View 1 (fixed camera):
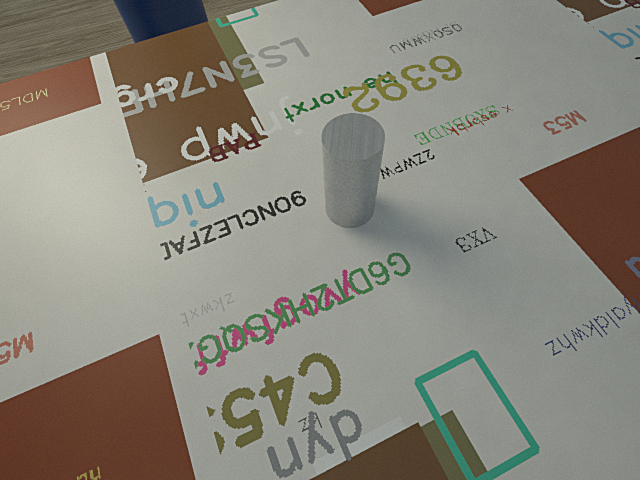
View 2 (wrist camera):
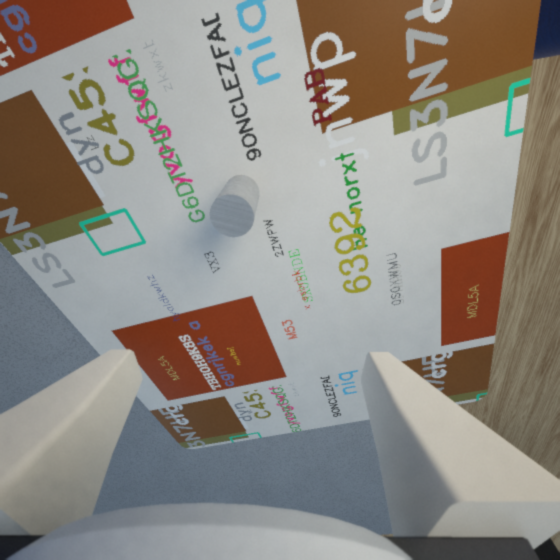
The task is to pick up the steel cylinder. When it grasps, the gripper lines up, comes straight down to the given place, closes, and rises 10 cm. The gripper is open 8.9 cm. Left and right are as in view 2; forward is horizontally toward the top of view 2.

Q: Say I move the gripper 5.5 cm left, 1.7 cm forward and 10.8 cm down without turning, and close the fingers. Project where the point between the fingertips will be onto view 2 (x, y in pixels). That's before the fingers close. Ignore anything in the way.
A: (182, 225)

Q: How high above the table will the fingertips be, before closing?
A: 3.7 cm

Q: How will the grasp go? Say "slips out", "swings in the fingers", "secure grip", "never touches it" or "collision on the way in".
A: collision on the way in

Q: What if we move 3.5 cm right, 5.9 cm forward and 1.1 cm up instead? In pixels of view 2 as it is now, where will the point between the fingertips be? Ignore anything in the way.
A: (374, 238)

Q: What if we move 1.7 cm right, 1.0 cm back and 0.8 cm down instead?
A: (294, 367)
